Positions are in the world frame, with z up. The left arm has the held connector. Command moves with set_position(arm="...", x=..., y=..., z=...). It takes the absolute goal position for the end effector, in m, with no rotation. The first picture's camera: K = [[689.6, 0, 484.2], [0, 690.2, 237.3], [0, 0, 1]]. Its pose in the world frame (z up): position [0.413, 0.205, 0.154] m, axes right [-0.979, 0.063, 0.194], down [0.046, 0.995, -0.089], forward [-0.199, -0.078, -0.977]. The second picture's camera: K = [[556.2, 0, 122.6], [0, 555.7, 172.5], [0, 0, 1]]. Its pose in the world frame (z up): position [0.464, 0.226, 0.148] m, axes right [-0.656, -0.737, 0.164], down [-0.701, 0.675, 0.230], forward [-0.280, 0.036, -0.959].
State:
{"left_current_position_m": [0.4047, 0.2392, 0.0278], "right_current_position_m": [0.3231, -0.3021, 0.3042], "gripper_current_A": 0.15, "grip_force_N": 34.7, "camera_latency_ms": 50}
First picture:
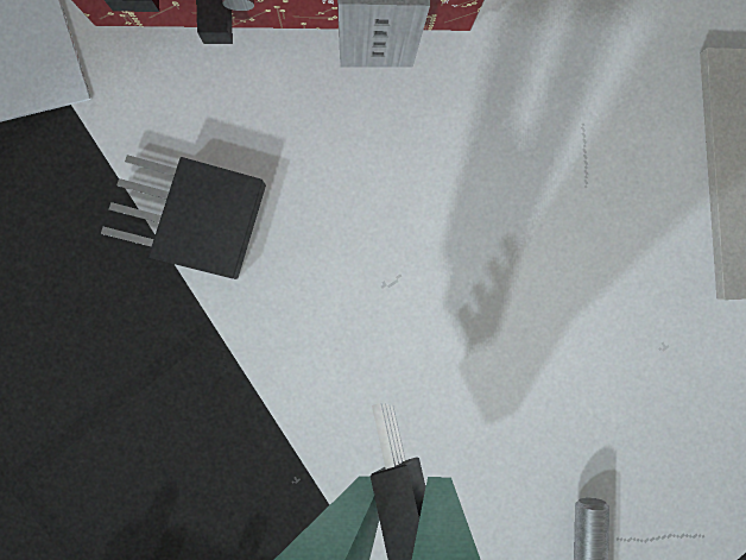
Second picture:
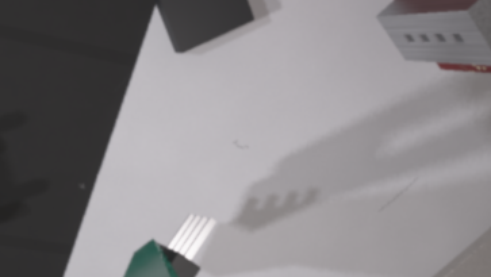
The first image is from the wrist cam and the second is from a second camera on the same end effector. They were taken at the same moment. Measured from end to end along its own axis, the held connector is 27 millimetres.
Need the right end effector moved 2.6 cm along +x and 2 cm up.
set_position(arm="right", x=0.3491, y=-0.3021, z=0.3242)
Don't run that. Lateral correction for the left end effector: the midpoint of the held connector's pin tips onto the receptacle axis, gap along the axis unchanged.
set_position(arm="left", x=0.4022, y=0.2392, z=0.0339)
